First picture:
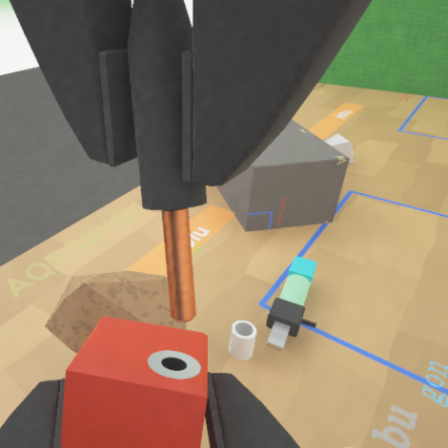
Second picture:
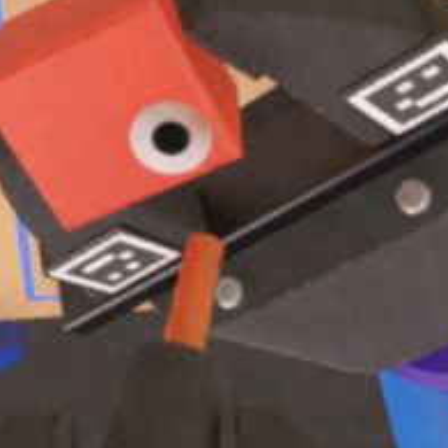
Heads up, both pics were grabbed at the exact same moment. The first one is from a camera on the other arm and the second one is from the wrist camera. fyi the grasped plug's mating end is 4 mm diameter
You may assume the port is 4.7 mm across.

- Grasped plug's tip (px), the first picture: (183, 318)
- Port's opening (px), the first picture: (174, 364)
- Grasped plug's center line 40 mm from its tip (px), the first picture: (161, 48)
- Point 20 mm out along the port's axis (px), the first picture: (186, 256)
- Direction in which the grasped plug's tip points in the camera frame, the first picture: [0.10, 0.98, 0.17]
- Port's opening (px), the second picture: (170, 138)
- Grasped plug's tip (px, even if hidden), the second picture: (206, 244)
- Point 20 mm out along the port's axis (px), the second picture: (163, 239)
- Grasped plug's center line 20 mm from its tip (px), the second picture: (172, 396)
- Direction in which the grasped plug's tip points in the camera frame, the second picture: [0.19, -0.50, 0.84]
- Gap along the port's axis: 11.9 mm
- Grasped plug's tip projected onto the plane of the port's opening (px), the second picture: (206, 184)
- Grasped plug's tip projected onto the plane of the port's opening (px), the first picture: (175, 388)
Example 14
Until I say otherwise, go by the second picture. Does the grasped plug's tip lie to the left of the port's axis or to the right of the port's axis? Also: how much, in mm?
Right, 4.4 mm
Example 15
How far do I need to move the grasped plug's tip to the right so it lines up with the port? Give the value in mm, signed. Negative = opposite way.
-4.4
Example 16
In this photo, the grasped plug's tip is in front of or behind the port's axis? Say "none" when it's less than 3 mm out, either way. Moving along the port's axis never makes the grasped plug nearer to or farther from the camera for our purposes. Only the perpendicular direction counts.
Behind
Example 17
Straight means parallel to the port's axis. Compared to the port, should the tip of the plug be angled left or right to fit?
Left.
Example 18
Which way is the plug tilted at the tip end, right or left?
Right
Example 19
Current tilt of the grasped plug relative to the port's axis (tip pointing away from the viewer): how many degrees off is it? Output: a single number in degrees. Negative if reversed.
-7
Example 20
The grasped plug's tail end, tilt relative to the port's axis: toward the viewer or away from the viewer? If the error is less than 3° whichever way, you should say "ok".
Away
